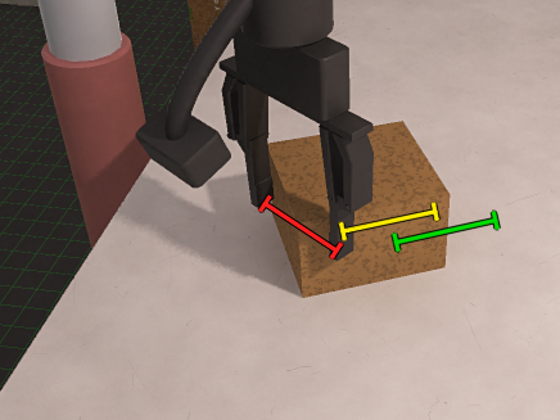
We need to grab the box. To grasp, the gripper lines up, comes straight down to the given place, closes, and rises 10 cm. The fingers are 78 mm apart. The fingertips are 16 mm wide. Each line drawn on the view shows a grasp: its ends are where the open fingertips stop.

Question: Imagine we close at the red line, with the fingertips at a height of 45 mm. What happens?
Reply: It slips out as the fingers close.
